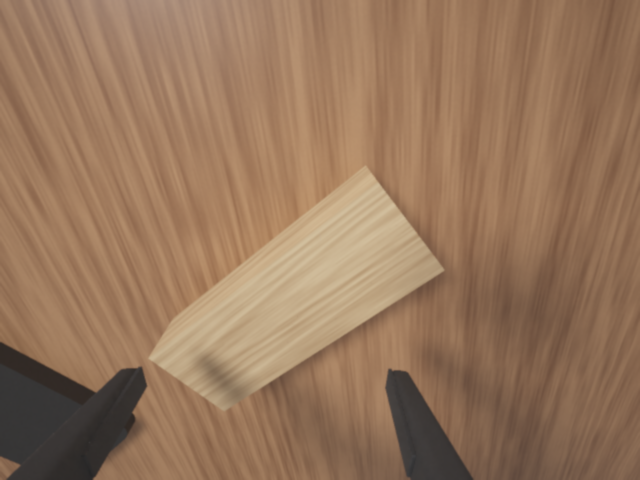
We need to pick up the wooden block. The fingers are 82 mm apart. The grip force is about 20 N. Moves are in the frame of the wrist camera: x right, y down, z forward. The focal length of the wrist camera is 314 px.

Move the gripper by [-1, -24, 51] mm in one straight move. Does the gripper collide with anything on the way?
Yes

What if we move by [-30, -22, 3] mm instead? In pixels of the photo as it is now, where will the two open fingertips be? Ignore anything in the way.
[63, 310] and [300, 313]
